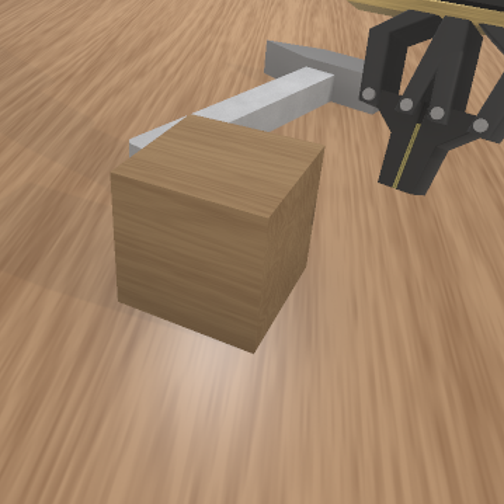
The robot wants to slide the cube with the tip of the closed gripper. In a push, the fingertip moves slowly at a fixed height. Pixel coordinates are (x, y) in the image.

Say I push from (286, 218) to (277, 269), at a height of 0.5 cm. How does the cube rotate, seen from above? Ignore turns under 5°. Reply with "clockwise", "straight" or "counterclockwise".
clockwise
